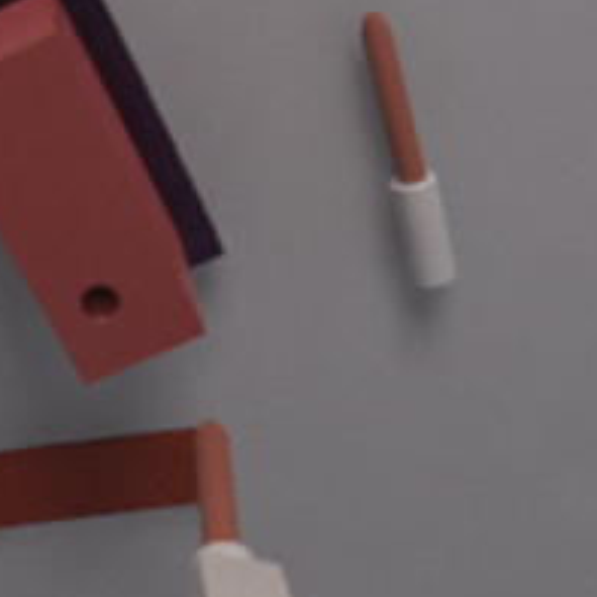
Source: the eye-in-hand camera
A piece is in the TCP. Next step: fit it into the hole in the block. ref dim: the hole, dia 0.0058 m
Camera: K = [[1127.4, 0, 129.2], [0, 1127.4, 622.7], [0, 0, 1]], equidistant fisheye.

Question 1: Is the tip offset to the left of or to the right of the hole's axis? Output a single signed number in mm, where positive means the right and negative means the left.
+13.0
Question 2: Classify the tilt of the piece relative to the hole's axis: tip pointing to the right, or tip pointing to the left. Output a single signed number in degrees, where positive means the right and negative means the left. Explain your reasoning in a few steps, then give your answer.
Tip at x=209, y=426
30 mm back along its center line: x=221, y=547
If it were straight, that would be at x=237, y=541
The difference has a component of 17.3 px to the left
At about 7.05 px/mm, that's 17.3 / 7.05 = 2.5 mm
Its tail end leans asin(2.5 / 30) = 5° that way, so its tip points to the right
Final answer: +5
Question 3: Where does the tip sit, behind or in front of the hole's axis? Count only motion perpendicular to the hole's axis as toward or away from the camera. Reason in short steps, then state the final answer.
Tip at x=209, y=426, hole at x=100, y=302
Gap along the axis ≈ 0.3 mm
Pushed straight in, it lands at x=209, y=425
Its miss has a component of 140.9 px away from the viewer
Scale that way ≈ 5.49 px/mm
Offset = 140.9 / 5.49 = 25.7 mm
Final answer: Behind
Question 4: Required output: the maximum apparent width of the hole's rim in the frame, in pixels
39
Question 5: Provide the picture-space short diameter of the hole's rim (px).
34
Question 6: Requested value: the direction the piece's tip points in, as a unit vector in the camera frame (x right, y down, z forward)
[0.00, -0.71, 0.71]
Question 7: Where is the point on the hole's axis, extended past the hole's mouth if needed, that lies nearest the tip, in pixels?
x=100, y=303
